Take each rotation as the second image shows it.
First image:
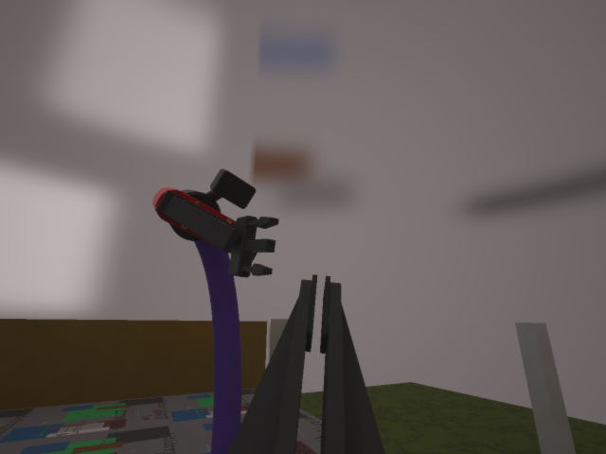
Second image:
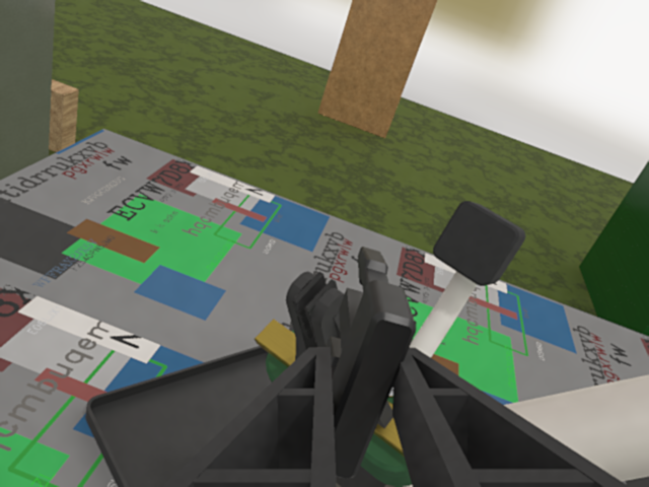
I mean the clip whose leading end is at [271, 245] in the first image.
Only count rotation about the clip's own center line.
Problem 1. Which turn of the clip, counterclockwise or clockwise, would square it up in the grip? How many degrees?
Counterclockwise, 17.2 deg
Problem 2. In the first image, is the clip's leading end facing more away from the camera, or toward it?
Toward
